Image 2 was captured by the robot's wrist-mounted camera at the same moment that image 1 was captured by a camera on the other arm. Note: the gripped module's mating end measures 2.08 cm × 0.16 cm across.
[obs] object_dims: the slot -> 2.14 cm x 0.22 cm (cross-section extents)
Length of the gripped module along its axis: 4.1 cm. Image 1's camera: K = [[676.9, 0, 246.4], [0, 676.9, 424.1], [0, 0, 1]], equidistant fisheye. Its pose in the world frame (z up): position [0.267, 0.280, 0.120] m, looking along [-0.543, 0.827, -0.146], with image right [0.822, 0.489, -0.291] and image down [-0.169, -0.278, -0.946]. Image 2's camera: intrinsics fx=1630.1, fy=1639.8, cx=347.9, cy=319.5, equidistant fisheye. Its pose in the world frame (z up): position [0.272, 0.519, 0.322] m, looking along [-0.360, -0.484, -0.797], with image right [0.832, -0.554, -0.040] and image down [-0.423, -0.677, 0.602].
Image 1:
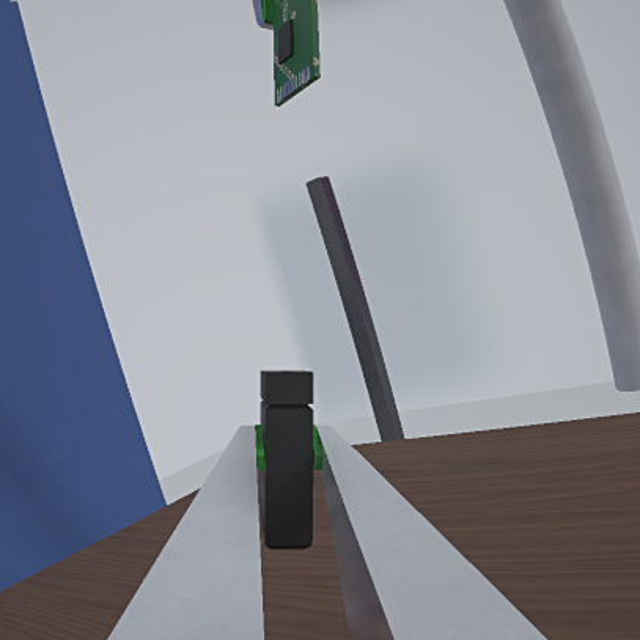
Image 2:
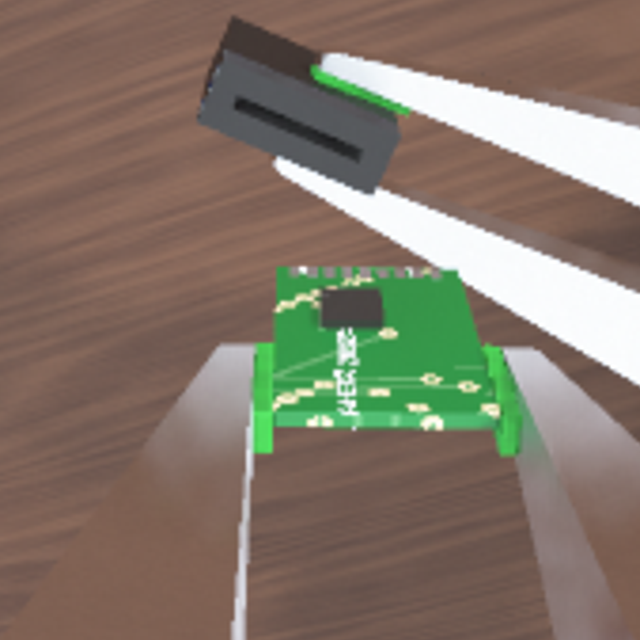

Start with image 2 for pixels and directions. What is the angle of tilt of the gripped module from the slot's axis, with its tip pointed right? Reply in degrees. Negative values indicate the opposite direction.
0
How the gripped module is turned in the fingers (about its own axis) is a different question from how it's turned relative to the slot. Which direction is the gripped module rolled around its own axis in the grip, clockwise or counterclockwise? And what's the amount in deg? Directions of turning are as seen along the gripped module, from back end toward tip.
0°
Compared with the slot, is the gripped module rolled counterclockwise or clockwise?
counterclockwise
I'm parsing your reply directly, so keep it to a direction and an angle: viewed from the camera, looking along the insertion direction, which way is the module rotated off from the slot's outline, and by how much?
counterclockwise 23°
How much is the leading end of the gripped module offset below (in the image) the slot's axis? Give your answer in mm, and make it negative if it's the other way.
0.3
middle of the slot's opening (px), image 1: (284, 370)
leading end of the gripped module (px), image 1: (296, 92)
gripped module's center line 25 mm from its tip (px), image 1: (293, 5)
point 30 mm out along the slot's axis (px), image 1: (284, 246)
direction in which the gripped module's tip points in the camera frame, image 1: [0.00, 1.00, 0.09]
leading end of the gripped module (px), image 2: (367, 273)
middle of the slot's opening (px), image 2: (298, 129)
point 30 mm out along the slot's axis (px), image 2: (299, 182)
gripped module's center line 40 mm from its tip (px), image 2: (385, 414)
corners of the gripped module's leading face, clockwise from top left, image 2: (276, 265), (457, 268), (457, 281), (276, 278)
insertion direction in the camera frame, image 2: [-0.03, -0.35, 0.94]
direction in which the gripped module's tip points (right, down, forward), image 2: [-0.03, -0.35, 0.94]
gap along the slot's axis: 67.4 mm
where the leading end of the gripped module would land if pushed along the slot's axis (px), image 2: (348, 130)
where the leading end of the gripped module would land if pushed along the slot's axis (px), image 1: (299, 371)
